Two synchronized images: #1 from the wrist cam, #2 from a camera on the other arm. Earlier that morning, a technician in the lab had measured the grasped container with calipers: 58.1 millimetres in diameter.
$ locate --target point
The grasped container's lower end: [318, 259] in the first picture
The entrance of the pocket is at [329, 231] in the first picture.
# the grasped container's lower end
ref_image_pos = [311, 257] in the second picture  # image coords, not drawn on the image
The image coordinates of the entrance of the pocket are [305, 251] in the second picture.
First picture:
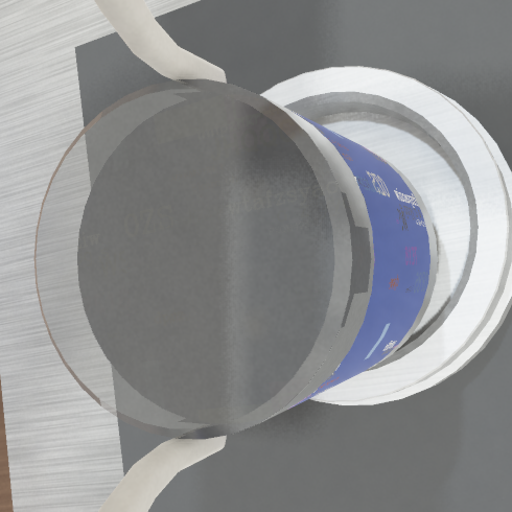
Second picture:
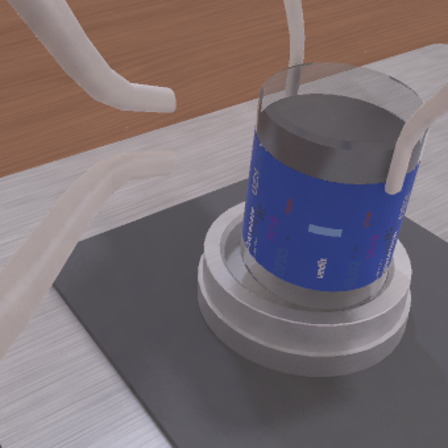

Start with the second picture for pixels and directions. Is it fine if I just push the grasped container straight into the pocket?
Not yet. Tilt the grasped container's back end 3° left and 4° away from the camera, pivoting on its leading end. Move the grasped container 6.7 mm away from the camera. Then push it straight in.
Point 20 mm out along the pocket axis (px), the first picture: [302, 221]
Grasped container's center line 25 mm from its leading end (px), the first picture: [281, 259]
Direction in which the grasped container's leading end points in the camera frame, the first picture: [0.43, 0.00, 0.90]
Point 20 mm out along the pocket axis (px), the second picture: [310, 211]
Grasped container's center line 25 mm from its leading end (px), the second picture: [321, 209]
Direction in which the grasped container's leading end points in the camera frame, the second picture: [-0.04, 0.84, 0.54]
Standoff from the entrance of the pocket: 2.4 mm
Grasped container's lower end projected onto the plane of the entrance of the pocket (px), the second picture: [311, 262]
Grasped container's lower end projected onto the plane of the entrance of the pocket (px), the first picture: [321, 259]
